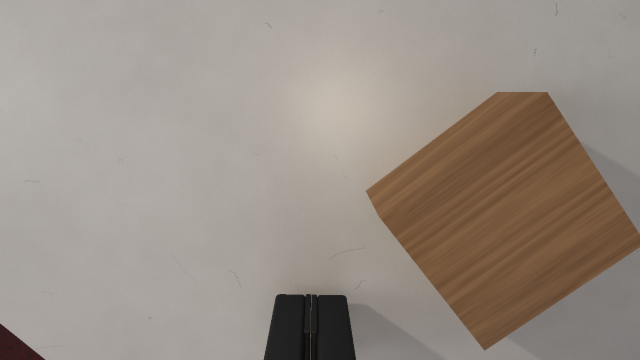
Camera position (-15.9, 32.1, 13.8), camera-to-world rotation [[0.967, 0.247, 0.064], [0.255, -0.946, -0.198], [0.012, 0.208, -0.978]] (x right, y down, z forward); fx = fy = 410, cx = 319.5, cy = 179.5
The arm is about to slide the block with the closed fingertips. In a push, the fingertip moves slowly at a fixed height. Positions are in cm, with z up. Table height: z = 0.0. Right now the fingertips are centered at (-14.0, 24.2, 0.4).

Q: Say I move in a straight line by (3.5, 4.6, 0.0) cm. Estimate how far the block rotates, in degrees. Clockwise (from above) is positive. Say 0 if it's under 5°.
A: 0

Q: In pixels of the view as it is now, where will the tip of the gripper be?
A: (443, 228)

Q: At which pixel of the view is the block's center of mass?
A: (490, 214)
